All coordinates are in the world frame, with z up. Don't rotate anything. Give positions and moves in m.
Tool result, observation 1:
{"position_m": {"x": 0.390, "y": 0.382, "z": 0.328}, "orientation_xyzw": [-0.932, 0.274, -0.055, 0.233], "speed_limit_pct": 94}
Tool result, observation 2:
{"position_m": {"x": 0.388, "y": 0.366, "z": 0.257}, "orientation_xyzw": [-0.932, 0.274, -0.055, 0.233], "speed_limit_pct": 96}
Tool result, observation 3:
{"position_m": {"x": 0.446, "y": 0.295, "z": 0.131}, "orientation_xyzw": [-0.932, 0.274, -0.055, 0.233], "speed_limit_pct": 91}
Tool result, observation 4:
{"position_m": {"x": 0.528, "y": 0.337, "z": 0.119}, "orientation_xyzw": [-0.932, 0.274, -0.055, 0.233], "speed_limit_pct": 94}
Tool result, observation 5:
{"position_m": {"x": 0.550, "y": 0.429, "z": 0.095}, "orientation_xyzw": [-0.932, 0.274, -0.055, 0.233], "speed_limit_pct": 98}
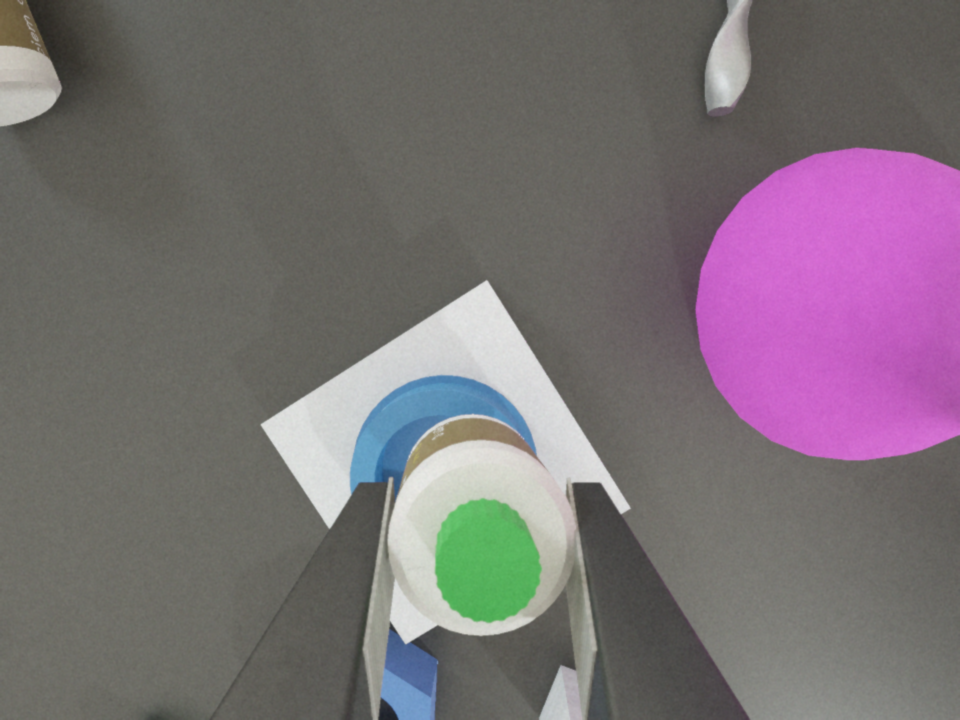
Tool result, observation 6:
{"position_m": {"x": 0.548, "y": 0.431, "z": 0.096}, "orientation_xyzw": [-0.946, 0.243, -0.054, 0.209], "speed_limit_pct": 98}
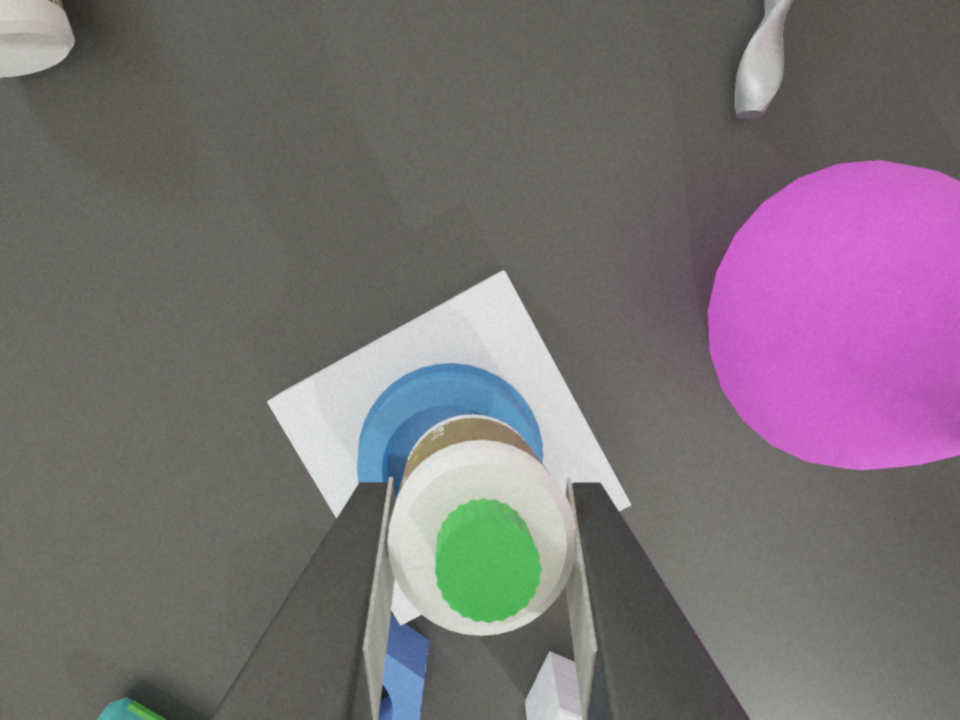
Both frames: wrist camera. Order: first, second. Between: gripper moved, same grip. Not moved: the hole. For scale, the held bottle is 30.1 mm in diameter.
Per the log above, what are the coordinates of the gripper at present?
{"x": 0.548, "y": 0.431, "z": 0.096}
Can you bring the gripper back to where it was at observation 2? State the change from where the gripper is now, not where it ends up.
{"x": -0.160, "y": -0.065, "z": 0.161}
